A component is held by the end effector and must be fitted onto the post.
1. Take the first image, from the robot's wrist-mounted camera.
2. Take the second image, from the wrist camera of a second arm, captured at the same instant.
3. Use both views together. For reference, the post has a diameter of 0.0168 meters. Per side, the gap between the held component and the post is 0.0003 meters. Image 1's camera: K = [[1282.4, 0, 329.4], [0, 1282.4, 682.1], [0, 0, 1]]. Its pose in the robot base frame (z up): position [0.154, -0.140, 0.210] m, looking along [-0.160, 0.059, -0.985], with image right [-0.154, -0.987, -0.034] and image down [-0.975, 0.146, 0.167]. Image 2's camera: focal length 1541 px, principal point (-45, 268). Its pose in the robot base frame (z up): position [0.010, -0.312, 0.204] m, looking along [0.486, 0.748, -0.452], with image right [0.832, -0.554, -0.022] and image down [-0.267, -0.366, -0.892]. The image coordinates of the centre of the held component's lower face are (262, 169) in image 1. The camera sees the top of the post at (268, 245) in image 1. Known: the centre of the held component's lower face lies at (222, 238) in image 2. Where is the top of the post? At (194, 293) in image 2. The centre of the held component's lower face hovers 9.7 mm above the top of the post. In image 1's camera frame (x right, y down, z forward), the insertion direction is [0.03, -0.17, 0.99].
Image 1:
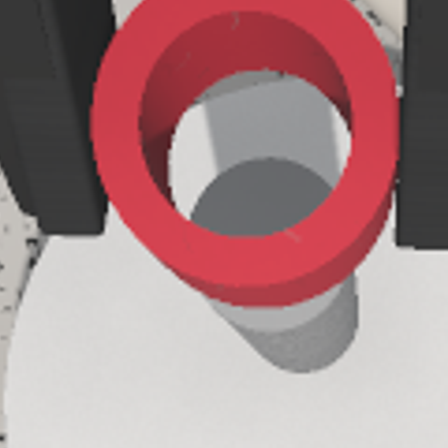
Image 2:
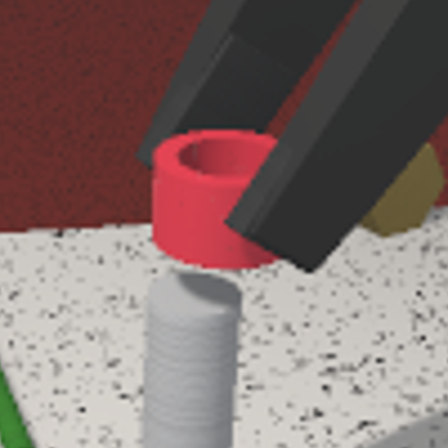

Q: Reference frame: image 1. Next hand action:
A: Shift the component 5.1 mm down in the image. Then slide it straight on.
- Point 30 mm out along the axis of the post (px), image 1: (237, 179)
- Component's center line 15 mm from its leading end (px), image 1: (246, 127)
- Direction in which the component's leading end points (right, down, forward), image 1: [0.03, -0.17, 0.99]
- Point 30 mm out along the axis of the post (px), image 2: (203, 136)
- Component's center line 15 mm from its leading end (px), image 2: (227, 160)
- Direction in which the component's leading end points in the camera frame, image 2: [0.02, 0.89, 0.45]
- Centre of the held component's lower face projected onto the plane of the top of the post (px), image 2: (219, 287)
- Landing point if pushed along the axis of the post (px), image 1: (270, 191)
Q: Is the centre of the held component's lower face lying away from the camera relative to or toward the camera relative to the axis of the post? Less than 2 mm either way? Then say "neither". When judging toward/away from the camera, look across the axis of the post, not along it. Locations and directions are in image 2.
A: Away
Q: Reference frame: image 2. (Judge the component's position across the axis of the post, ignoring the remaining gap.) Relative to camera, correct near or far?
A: Near
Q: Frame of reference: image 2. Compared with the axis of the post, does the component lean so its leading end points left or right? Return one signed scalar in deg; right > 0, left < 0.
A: 0
